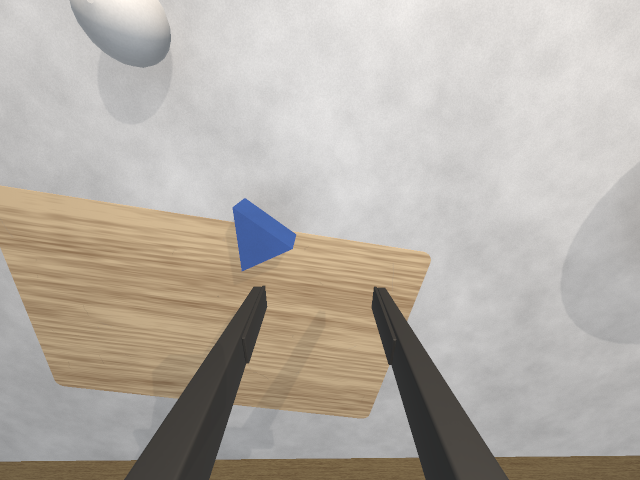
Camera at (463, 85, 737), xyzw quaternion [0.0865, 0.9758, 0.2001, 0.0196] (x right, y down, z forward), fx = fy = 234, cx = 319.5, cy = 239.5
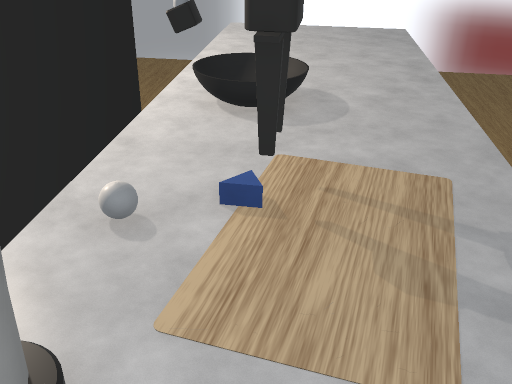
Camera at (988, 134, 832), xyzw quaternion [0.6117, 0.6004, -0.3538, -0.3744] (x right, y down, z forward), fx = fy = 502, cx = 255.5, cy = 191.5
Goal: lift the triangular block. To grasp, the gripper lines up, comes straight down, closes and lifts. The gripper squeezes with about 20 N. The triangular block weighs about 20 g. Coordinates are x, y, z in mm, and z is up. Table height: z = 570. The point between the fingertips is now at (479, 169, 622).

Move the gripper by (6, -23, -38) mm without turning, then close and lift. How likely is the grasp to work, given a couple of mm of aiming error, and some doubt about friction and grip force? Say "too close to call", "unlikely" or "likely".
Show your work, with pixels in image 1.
Open fingertips: (261, 237) and (350, 238)
Their height above the table: 15 mm
Way in: a finger hits the triangular block at (254, 233).
Answer: unlikely

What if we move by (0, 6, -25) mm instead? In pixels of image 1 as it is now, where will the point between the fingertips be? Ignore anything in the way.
(321, 282)

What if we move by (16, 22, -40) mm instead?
(304, 290)

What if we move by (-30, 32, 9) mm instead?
(378, 342)

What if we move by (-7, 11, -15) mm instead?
(332, 294)

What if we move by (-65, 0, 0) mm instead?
(431, 280)

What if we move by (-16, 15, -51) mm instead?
(342, 270)

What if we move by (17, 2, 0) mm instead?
(292, 303)

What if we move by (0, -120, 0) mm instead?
(265, 50)
